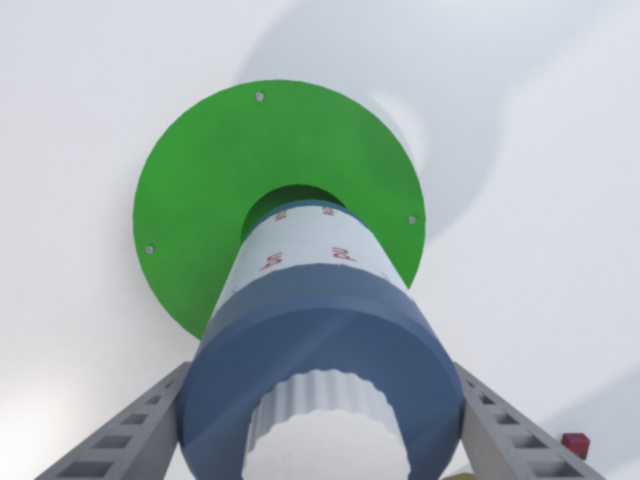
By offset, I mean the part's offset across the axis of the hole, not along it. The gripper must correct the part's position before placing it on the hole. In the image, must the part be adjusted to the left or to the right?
To the left
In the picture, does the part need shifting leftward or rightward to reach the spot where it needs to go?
It needs shifting leftward.
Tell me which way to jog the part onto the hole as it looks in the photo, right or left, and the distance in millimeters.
Left, 4.9 millimeters
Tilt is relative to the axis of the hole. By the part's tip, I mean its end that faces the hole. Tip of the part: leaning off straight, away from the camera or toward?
Toward
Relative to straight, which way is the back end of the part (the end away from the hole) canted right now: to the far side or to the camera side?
Far side
